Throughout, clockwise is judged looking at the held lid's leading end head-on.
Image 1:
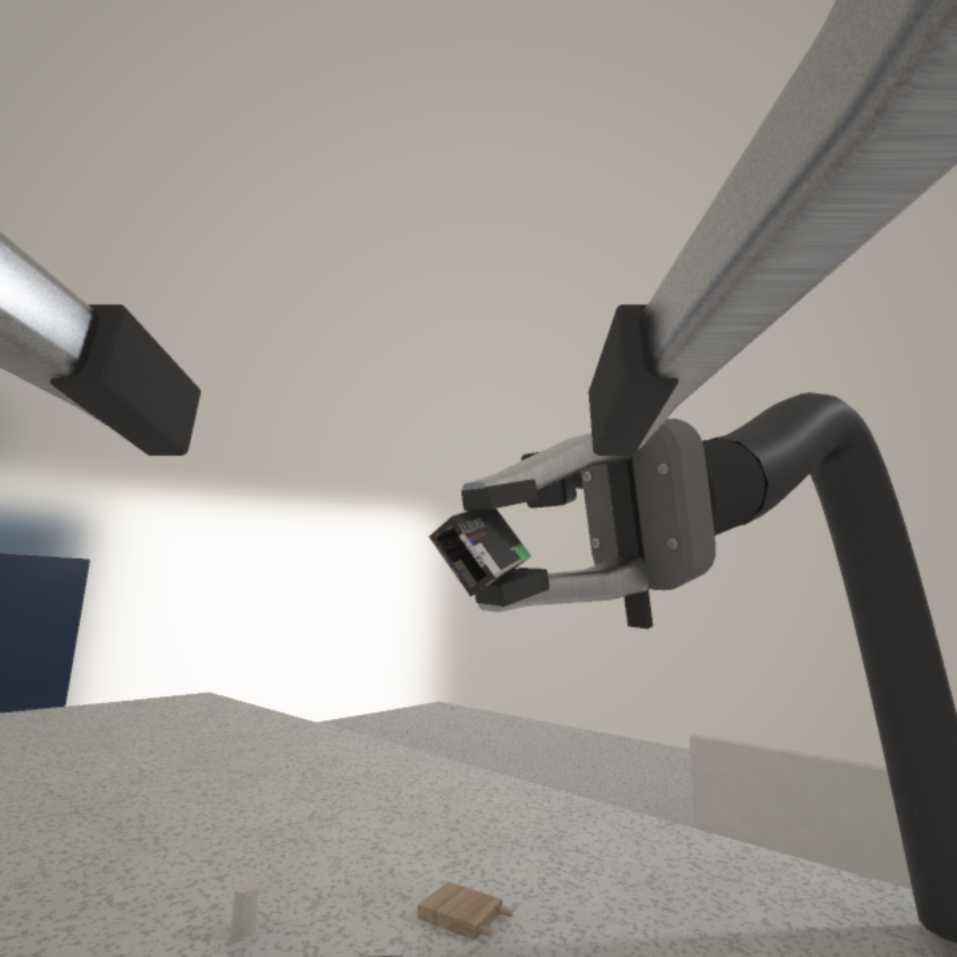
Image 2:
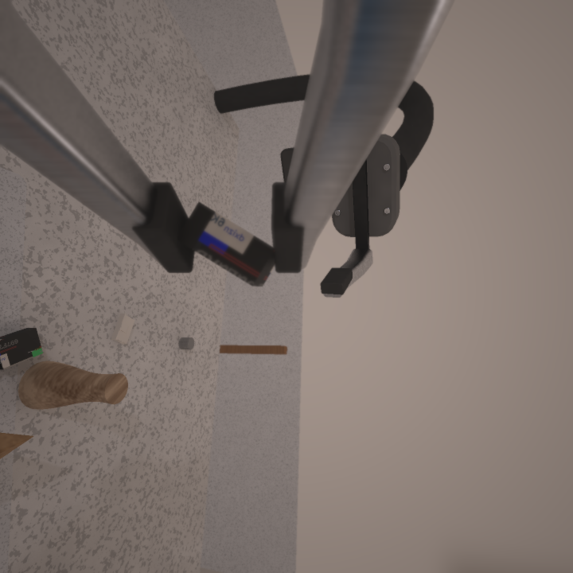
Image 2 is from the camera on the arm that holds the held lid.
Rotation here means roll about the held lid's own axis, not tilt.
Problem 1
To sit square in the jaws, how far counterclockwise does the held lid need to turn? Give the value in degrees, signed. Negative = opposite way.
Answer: -32

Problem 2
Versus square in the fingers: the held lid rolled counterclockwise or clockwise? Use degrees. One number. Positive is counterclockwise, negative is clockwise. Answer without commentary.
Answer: 32

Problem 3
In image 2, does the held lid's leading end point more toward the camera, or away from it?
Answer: away
